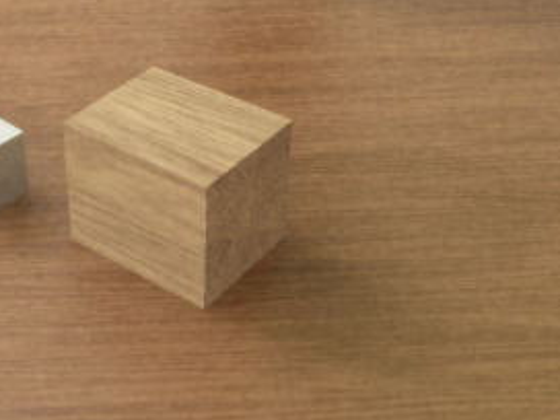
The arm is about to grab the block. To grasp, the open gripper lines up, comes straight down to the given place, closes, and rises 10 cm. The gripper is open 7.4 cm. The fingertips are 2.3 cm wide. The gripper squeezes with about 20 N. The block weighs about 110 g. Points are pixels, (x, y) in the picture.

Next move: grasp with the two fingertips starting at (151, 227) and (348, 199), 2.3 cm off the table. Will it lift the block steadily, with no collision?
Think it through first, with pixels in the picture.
Way in: a finger hits the block at (152, 164).
Answer: No
